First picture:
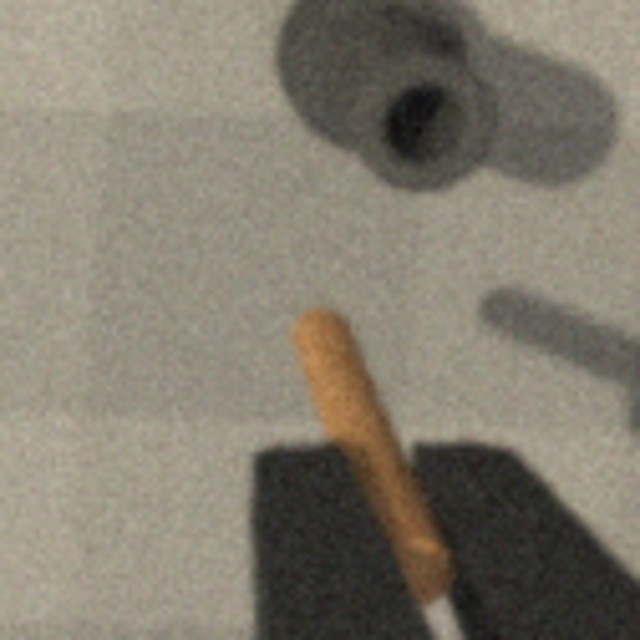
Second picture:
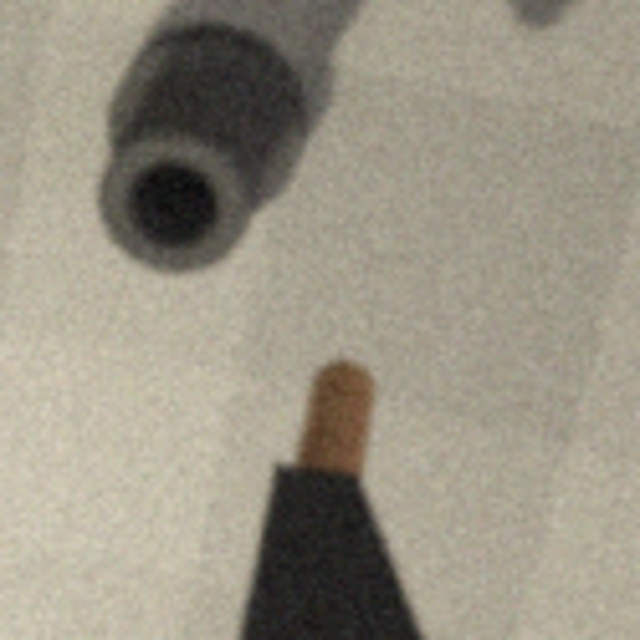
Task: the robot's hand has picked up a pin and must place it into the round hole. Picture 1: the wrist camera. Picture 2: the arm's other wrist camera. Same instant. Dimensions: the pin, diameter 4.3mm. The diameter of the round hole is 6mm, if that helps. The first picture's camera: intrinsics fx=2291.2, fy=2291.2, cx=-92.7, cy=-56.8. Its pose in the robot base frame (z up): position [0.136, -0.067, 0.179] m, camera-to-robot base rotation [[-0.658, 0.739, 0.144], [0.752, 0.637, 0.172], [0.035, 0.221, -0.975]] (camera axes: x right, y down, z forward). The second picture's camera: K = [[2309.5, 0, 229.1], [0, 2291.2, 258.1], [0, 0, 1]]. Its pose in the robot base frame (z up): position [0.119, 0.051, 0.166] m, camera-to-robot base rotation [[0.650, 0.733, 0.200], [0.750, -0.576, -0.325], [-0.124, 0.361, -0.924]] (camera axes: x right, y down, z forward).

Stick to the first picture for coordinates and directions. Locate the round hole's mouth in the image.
(426, 126)
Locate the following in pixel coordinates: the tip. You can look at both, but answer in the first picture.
(321, 333)
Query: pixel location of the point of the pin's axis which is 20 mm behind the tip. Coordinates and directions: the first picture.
(369, 456)
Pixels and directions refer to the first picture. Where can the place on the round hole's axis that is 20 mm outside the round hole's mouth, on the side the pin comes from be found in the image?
(506, 218)
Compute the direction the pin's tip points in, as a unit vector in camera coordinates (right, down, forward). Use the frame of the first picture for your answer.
[0.02, -0.22, 0.97]
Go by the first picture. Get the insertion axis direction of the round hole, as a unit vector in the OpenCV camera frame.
[-0.04, -0.22, 0.97]
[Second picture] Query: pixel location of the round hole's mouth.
(173, 204)
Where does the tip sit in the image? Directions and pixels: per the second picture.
(343, 387)
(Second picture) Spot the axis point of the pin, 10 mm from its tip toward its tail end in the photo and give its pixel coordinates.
(330, 460)
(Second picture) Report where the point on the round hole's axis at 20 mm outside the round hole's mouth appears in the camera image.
(124, 316)
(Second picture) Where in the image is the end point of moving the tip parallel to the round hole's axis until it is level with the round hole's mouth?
(350, 351)
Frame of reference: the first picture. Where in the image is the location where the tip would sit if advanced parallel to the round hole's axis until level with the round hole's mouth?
(304, 302)
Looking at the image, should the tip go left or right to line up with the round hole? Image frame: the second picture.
Left
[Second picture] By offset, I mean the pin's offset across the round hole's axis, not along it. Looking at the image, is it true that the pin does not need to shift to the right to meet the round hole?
Yes
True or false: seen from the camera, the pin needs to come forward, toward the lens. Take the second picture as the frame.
True
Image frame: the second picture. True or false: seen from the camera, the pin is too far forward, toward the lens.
False
